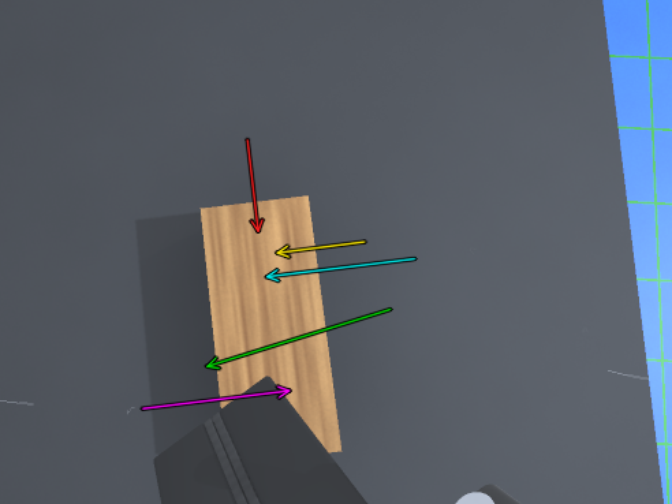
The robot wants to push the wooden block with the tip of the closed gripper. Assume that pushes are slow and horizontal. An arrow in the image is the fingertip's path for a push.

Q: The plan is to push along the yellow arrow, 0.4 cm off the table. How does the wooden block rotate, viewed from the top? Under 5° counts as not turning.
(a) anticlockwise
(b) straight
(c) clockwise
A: a
